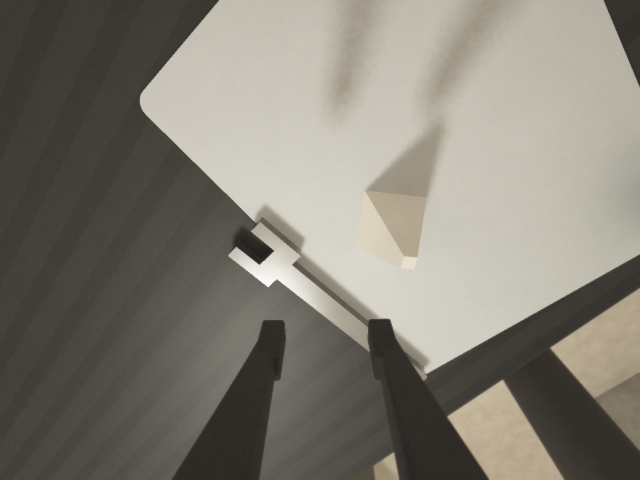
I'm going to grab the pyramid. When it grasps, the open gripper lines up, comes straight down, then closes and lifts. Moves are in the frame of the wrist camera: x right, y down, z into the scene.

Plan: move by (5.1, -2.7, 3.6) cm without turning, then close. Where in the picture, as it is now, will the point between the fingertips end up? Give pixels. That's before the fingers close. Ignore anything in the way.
(415, 264)

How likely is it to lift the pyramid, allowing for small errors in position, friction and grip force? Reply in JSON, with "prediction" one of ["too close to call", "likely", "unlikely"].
{"prediction": "too close to call"}
